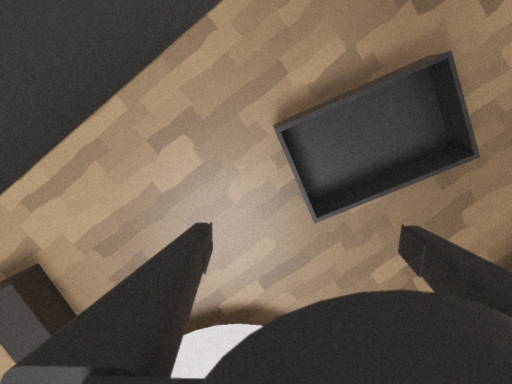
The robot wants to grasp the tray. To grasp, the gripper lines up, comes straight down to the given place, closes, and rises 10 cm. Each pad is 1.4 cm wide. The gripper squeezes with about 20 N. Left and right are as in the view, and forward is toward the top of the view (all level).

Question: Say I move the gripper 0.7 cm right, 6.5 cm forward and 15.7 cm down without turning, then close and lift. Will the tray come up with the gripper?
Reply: No
